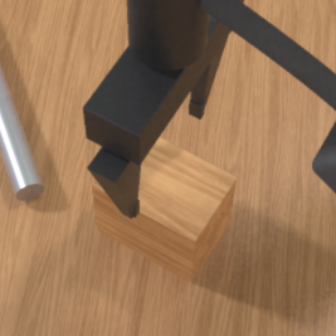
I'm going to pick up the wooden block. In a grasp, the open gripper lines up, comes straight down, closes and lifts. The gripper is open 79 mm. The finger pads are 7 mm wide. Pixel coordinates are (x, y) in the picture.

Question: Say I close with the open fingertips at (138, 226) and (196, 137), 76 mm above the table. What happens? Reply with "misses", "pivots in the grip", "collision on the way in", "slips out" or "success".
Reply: misses
